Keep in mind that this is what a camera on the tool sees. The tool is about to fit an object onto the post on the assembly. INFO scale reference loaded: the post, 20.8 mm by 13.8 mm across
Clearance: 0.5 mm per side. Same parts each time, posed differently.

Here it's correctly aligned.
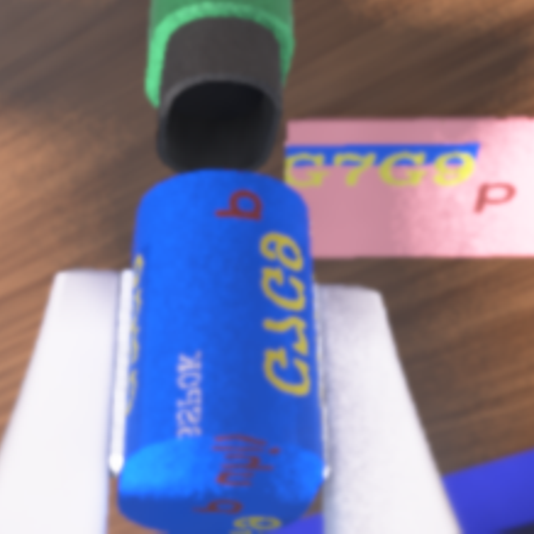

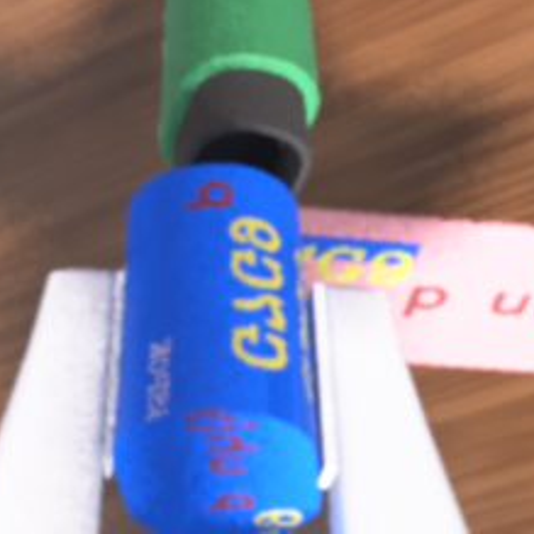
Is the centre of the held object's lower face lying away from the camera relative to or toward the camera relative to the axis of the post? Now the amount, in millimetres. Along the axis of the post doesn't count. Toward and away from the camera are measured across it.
Toward, 2 mm

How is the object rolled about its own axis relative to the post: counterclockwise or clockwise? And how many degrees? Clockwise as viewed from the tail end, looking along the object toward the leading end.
Counterclockwise, 22°

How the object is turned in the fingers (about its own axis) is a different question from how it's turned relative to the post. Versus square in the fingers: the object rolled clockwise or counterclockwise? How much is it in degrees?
Counterclockwise, 13°

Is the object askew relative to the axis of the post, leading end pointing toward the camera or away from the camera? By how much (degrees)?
0°
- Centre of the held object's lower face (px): [217, 236]
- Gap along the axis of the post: 8 mm

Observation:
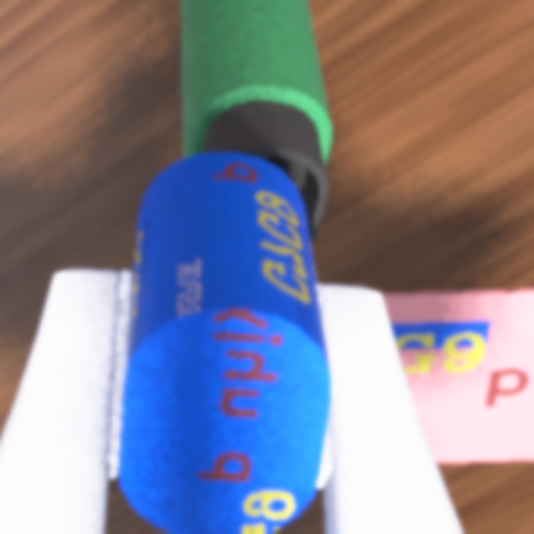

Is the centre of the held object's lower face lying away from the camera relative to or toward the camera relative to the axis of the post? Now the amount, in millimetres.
Toward, 3 mm

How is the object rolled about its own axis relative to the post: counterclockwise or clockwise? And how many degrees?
Counterclockwise, 3°

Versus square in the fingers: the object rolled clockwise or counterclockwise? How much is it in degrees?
Counterclockwise, 2°

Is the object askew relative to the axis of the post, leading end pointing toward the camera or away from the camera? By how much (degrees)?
Away, 12°
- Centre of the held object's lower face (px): [218, 251]
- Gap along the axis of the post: 8 mm

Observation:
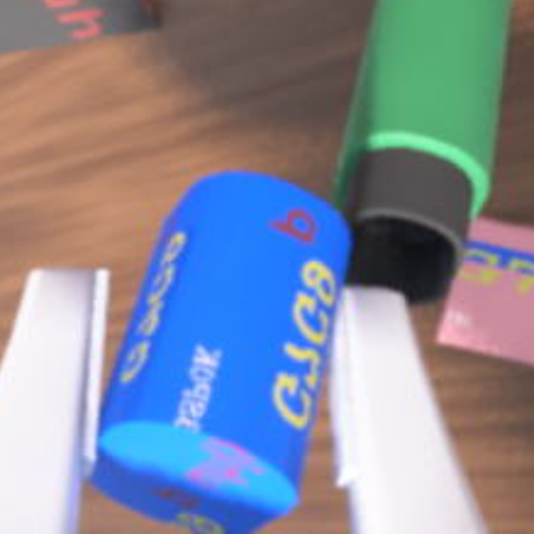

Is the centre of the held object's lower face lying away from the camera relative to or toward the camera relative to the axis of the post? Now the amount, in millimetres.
Toward, 8 mm

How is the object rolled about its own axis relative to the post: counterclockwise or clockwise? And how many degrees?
Clockwise, 14°

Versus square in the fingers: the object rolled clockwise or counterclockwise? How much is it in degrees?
Clockwise, 14°

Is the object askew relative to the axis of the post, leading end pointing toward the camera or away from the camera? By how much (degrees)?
Away, 1°
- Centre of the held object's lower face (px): [253, 237]
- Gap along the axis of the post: 7 mm

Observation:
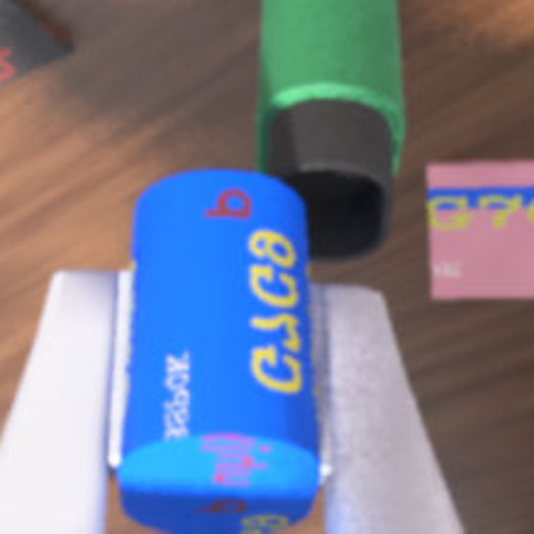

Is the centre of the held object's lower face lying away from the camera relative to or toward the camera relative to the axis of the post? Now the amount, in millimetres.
Toward, 3 mm

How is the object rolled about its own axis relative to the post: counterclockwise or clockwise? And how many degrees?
Clockwise, 2°

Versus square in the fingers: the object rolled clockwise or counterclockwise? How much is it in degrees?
Counterclockwise, 5°

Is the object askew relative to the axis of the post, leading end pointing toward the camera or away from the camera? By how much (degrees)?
0°
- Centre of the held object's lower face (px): [218, 233]
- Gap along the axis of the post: 5 mm

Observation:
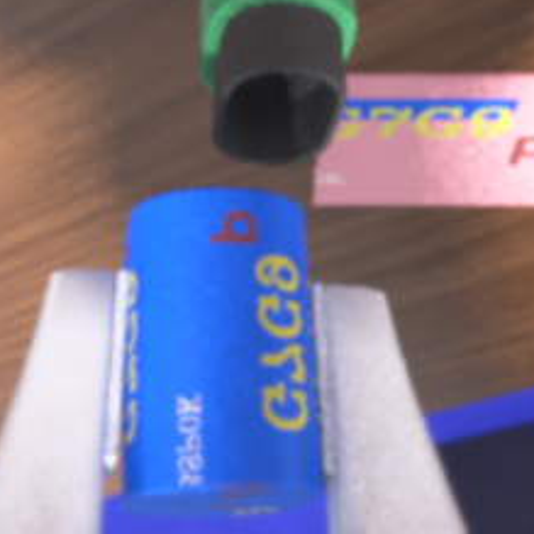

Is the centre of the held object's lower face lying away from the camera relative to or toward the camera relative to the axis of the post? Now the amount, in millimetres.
Away, 2 mm

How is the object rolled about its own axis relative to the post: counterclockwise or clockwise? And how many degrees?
0°

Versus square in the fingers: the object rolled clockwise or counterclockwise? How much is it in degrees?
0°

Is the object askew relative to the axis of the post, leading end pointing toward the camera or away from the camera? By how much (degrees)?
Toward, 8°
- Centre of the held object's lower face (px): [211, 227]
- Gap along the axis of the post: 12 mm

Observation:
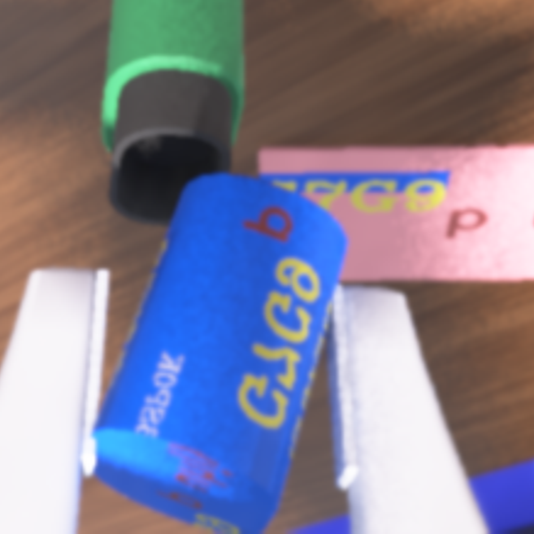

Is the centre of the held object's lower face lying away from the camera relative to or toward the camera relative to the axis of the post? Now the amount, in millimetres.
Toward, 7 mm

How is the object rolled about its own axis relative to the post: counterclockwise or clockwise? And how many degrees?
0°

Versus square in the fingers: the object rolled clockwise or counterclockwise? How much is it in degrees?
Counterclockwise, 1°

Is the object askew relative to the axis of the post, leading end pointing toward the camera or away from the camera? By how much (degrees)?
Toward, 5°
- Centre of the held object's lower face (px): [259, 235]
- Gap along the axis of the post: 11 mm

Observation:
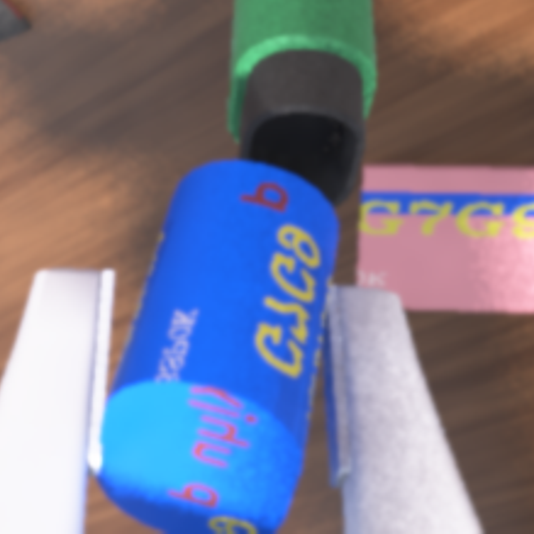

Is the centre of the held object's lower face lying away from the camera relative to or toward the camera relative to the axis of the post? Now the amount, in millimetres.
Toward, 1 mm

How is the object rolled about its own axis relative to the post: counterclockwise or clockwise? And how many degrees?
Clockwise, 2°

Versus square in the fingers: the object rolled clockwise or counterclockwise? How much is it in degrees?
Clockwise, 1°

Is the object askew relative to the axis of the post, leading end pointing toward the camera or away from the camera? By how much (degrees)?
Away, 8°
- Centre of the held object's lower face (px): [248, 242]
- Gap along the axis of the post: 11 mm
